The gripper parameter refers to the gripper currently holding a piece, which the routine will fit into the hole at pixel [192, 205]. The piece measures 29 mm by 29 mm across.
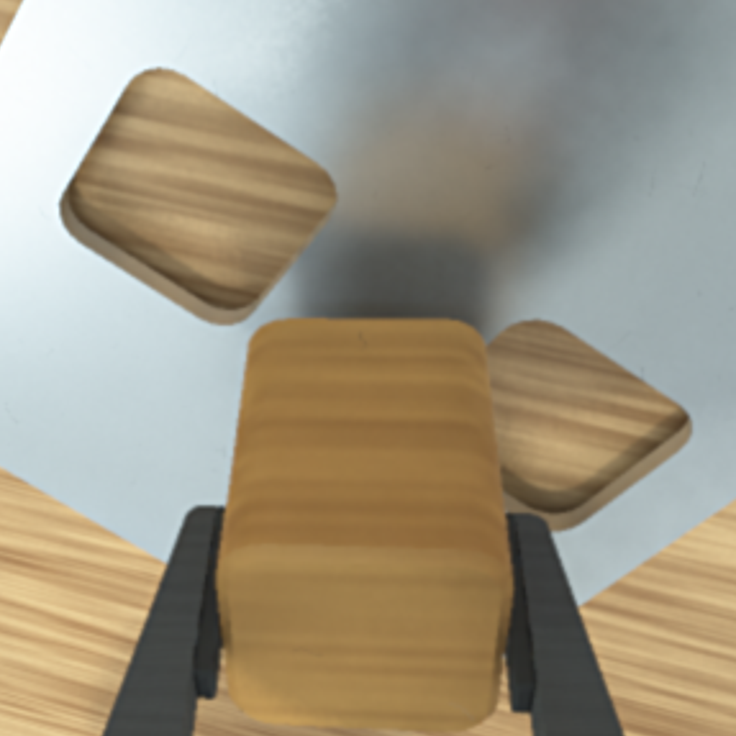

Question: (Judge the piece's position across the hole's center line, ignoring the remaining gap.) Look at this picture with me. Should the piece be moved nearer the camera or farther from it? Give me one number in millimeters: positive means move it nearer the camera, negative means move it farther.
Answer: +14.1 mm
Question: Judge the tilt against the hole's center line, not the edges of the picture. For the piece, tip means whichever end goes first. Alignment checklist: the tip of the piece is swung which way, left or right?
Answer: left
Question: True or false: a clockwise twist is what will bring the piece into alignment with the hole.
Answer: True
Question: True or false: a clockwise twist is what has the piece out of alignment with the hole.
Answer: False
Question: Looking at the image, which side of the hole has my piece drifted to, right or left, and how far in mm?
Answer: Right, 28.8 mm
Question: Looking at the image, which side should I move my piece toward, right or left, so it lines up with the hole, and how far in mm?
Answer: Left, 28.8 mm
